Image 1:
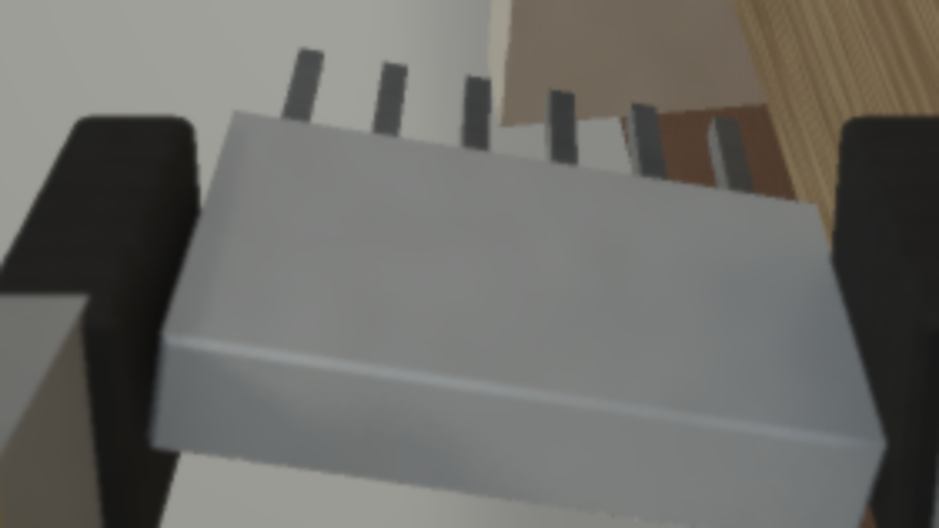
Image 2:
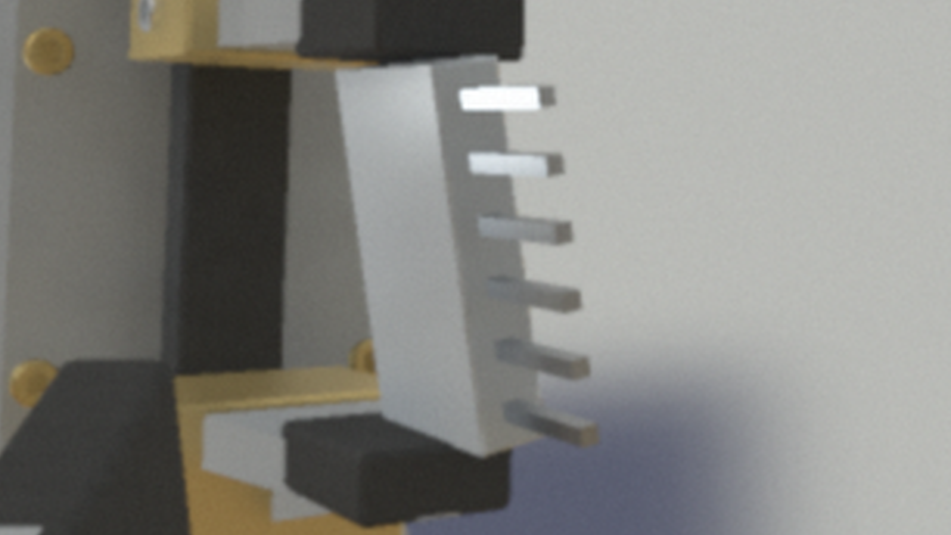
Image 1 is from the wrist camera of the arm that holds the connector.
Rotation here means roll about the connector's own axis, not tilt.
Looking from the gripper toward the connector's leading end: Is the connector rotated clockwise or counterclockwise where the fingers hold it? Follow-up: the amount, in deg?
11° clockwise
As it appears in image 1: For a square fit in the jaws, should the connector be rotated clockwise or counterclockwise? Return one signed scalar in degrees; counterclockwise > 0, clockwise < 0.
11
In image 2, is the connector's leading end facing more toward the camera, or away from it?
toward
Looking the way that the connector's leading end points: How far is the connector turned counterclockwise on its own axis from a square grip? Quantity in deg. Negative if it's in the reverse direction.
-11
